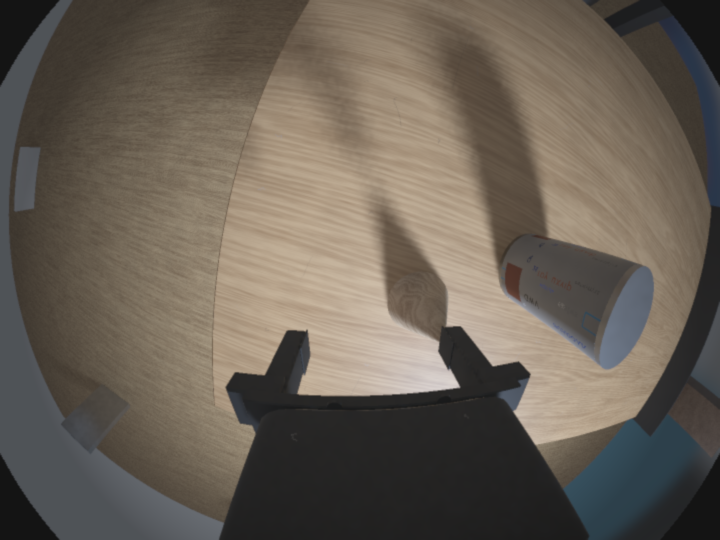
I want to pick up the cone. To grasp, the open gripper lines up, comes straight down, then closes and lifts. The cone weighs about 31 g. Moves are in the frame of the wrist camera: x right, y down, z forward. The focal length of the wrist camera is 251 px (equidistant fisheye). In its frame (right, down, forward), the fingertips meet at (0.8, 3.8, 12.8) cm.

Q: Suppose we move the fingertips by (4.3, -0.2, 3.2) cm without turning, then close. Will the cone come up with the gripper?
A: Yes.

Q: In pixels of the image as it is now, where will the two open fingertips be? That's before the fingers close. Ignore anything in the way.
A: (384, 325) and (482, 319)

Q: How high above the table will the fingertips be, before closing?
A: 4.6 cm

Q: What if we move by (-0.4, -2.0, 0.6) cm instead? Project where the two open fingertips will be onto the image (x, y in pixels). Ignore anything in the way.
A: (302, 303) and (430, 301)

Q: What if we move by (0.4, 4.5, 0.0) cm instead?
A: (319, 414) and (438, 408)

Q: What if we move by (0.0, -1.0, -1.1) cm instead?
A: (304, 328) and (448, 324)

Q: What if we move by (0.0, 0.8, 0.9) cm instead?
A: (312, 351) and (434, 347)
